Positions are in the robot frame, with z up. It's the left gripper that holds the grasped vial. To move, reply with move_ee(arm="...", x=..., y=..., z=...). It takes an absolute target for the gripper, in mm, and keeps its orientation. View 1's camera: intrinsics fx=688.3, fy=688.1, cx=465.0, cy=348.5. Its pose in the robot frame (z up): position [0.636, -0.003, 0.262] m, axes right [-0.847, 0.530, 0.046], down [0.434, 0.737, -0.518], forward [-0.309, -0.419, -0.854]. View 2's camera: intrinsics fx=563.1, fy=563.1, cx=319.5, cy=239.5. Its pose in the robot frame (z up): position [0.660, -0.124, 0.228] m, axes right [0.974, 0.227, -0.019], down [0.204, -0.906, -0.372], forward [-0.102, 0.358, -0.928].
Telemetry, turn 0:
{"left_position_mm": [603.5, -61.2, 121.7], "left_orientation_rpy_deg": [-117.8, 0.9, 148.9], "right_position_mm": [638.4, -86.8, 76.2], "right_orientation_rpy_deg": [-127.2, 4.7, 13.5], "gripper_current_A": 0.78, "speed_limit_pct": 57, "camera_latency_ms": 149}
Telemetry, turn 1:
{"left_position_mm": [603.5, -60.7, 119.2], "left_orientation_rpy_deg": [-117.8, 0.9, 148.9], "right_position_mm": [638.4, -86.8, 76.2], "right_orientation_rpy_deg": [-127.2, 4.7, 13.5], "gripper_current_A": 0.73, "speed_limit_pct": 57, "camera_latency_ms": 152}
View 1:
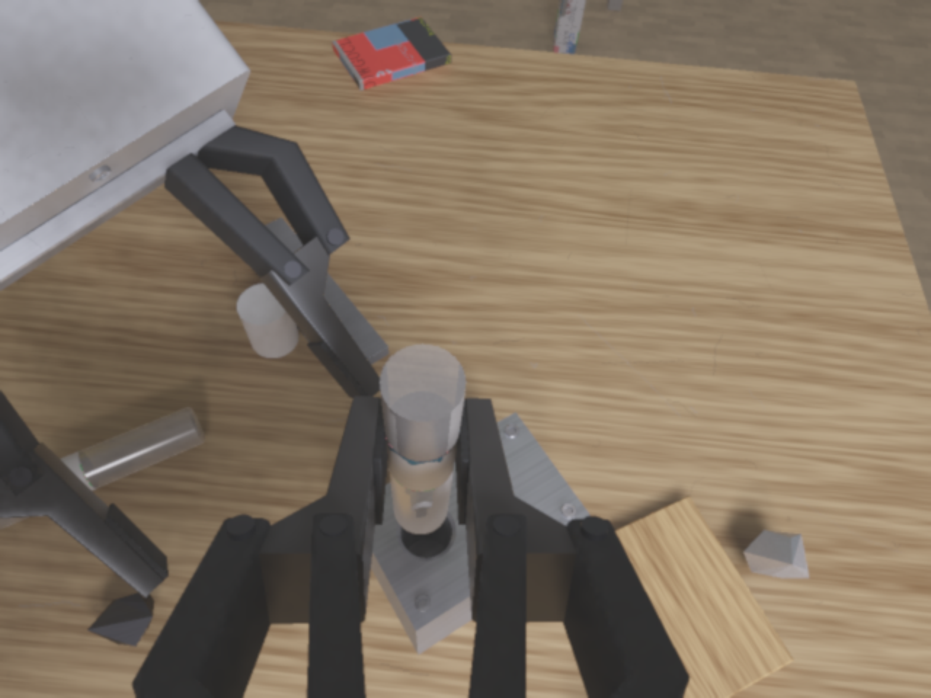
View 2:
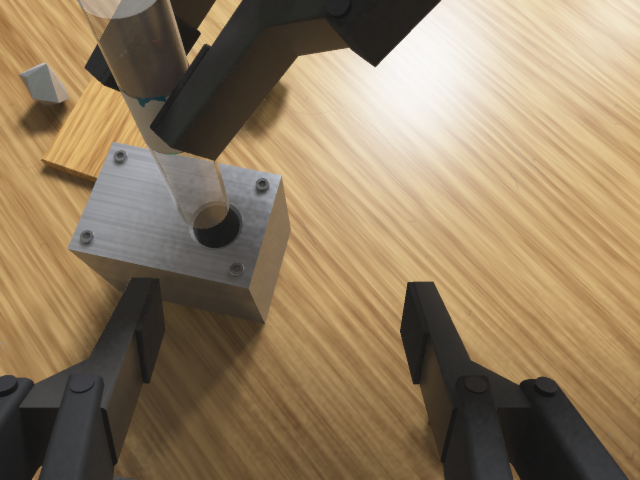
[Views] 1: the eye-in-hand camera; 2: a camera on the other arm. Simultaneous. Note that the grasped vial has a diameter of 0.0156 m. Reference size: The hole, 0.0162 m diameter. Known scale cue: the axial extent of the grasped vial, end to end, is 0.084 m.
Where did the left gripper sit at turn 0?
[603.5, -61.2, 121.7]
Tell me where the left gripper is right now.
[603.5, -60.7, 119.2]
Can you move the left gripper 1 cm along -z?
move_ee(arm="left", x=603.5, y=-60.7, z=109.2)
